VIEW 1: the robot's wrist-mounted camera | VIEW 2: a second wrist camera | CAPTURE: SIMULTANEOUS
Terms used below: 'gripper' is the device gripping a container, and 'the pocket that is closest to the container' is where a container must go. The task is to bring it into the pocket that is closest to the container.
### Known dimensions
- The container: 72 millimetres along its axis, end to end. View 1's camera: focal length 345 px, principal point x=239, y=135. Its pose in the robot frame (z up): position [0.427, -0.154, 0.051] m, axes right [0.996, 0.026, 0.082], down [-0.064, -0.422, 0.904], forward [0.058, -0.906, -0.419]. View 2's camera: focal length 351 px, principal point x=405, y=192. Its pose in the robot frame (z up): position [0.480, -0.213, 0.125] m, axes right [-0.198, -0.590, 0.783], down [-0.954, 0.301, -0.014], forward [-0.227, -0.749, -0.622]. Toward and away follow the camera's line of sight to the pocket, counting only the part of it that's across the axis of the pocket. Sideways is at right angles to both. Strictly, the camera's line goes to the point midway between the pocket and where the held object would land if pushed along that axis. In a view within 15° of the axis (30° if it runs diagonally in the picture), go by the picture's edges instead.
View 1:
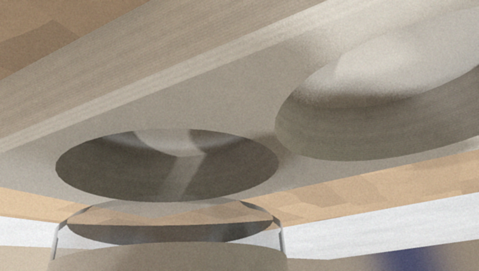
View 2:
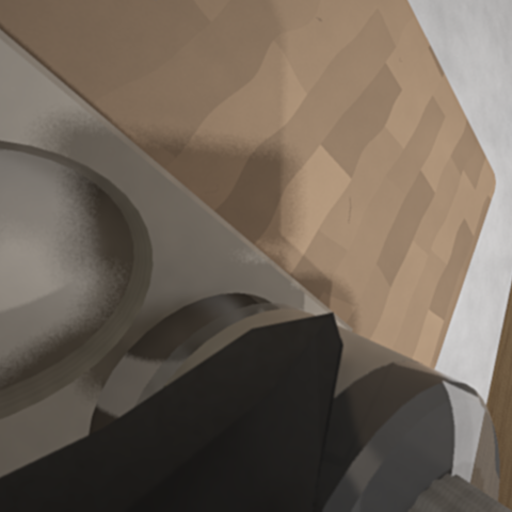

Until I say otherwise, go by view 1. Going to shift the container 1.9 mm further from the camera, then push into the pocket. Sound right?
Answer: Not yet. That move goes the wrong way. Tilt the container's tail end 3.6° further from the camera, pivoting on its leading end. Shift the container 1.9 mm nearer to the camera. Then guide it straight in.
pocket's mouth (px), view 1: x=173, y=175
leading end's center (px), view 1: x=175, y=227
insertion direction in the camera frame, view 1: [-0.08, -0.90, 0.42]
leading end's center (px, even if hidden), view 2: x=245, y=402
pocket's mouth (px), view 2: x=215, y=391
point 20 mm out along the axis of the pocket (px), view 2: x=252, y=419
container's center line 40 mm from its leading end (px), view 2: x=340, y=494
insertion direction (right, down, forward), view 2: [-0.78, 0.01, 0.62]
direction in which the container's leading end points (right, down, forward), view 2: [-0.75, -0.03, 0.67]
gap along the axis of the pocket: 12.8 mm
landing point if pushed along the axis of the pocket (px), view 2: x=222, y=386
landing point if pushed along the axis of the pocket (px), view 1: x=174, y=177
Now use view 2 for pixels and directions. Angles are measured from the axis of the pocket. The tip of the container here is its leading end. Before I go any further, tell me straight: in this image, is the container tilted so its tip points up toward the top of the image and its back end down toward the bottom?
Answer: Yes
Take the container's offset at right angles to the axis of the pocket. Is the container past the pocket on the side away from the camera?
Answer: Yes
